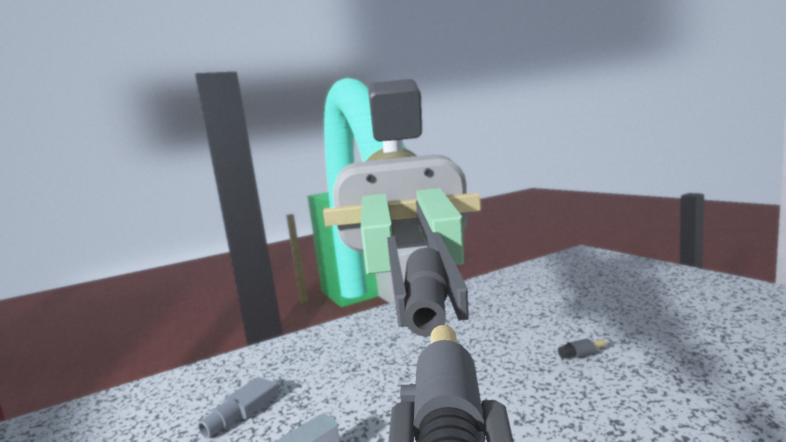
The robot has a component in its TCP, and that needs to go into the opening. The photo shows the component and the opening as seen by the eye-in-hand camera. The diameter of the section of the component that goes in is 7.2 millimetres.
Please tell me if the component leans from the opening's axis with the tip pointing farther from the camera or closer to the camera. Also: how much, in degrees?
0.2° closer
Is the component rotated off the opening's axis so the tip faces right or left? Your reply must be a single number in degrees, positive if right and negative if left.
0.2
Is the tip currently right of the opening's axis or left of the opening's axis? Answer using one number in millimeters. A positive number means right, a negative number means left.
5.2
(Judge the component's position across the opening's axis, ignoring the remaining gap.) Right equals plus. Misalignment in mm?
5.2 mm
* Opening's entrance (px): (425, 318)
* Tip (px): (443, 335)
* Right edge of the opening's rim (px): (438, 318)
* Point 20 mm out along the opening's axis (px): (424, 357)
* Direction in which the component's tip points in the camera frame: [0.09, -0.29, 0.95]
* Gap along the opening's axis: 10.1 mm
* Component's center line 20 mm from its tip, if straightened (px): (446, 381)
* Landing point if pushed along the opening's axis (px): (442, 317)
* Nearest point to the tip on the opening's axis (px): (425, 336)
